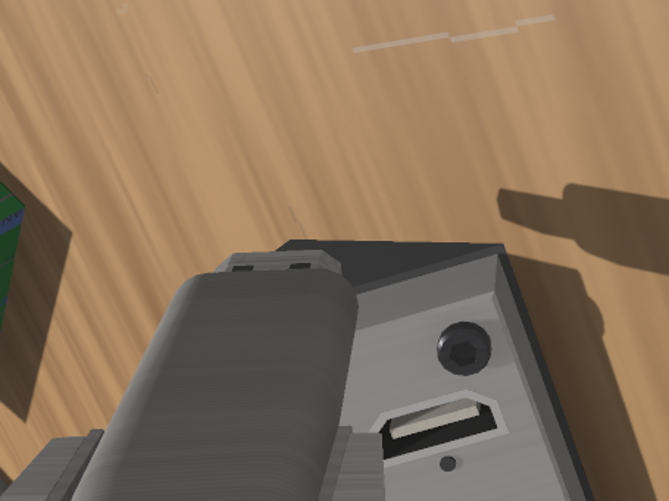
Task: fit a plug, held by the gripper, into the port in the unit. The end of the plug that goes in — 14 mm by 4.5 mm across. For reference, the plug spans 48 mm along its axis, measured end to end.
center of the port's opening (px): (433, 426)
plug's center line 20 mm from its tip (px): (248, 361)
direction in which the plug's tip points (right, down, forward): [-0.09, -0.27, 0.96]
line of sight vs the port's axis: 35°
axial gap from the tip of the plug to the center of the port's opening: 3.3 mm
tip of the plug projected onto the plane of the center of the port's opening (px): (285, 255)

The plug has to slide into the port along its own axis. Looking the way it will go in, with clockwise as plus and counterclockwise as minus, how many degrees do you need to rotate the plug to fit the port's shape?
-17°

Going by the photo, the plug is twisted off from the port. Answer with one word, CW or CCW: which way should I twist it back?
CCW

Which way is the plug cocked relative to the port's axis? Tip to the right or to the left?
left

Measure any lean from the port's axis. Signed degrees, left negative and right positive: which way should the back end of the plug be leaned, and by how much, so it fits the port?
-4°

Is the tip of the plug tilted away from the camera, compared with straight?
Yes

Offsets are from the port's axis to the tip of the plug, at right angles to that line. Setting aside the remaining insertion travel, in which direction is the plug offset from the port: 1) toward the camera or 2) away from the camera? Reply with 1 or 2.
1

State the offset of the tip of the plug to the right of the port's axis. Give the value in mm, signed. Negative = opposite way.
-22.5

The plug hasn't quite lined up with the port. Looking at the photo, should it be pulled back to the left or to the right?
It should be pulled back to the right.
